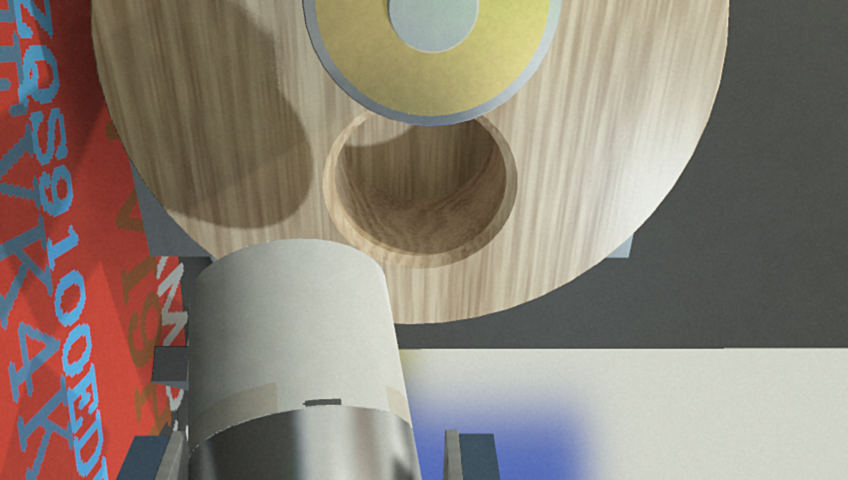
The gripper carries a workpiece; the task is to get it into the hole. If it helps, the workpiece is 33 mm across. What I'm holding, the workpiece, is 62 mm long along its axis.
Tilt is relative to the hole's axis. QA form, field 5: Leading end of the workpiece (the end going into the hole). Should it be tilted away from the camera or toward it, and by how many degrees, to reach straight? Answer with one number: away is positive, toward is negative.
21°
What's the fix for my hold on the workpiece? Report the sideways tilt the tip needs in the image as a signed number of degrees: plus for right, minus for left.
12°
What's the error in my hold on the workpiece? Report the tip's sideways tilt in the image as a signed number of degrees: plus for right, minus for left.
-12°
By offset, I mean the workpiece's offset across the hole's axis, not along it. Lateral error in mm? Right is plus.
-22 mm
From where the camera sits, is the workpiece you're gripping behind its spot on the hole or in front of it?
Behind
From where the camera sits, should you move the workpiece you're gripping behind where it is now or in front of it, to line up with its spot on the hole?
In front
